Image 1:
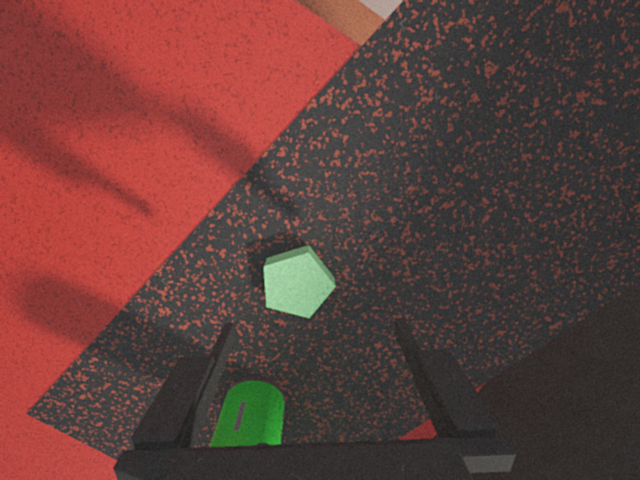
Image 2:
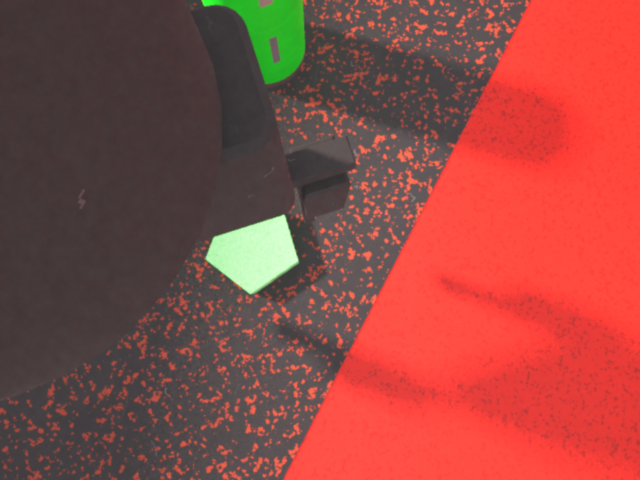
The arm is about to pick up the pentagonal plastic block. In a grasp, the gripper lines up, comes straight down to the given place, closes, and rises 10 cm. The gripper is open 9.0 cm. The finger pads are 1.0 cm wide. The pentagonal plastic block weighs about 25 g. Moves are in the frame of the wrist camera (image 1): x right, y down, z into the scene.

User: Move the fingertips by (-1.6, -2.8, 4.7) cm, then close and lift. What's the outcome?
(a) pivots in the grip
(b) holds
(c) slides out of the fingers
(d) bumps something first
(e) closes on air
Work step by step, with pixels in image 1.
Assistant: Open fingertips: (234, 269) and (355, 266)
Their height above the table: 0.8 cm
Way in: clear.
The fingers overlap it by 0.7 cm from their tips.
Width at the pads: 4.5 cm
Once gripped, the pads press on it about 20° from head-on.
Weight: about 25 g
Center of mass: (297, 282), 1.1 cm horizontally from the middle of where it's gripped
The pads can hold that.
Answer: b

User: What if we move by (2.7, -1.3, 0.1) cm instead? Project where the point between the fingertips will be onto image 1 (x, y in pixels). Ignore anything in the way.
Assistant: (362, 304)

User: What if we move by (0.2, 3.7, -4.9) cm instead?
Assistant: (319, 461)

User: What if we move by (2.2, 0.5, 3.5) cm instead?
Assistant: (347, 318)

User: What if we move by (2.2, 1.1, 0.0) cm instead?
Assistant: (354, 346)
